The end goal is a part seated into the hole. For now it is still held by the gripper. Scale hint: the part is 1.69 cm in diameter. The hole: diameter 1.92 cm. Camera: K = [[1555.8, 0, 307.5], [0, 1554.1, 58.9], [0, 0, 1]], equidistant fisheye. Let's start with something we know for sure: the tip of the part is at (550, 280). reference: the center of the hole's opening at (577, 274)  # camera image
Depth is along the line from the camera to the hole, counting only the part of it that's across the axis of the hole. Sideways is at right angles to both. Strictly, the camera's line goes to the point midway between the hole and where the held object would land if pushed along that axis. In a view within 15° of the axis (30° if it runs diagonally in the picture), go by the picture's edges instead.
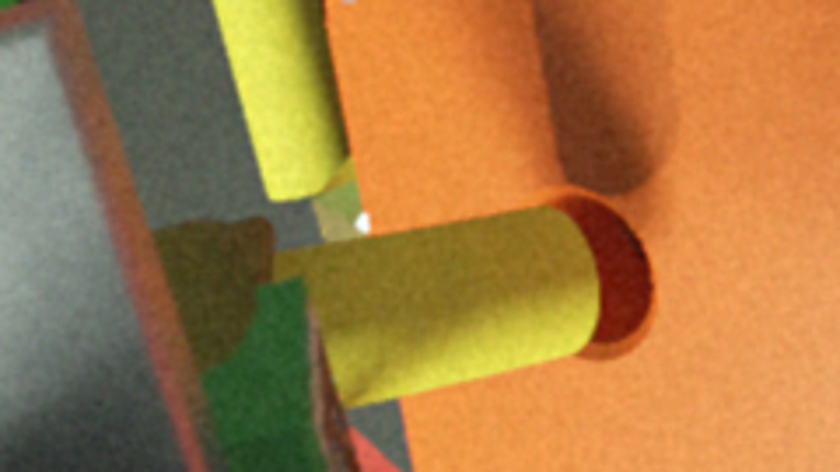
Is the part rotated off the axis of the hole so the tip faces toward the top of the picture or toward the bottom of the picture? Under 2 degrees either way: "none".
down

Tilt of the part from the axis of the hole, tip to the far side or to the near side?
near side

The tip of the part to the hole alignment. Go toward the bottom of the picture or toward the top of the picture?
down

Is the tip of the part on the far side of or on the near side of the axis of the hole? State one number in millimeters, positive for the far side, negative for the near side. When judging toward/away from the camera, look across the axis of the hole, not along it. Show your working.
Tip at (550, 280), hole at (577, 274)
Gap along the axis ≈ 11.6 mm
Pushed straight in, it lands at (607, 244)
Its miss has a component of 41.6 px to the near side
Scale that way ≈ 6.49 px/mm
Offset = 41.6 / 6.49 = 6.4 mm
Answer: -6.4
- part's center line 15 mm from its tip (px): (436, 304)
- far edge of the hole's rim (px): (528, 305)
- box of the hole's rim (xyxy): [513, 198, 646, 349]
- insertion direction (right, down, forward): [0.68, -0.25, 0.68]
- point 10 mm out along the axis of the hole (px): (528, 305)
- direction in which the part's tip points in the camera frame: [0.87, -0.10, 0.48]
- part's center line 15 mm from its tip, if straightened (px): (466, 331)
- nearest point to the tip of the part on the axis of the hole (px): (520, 311)
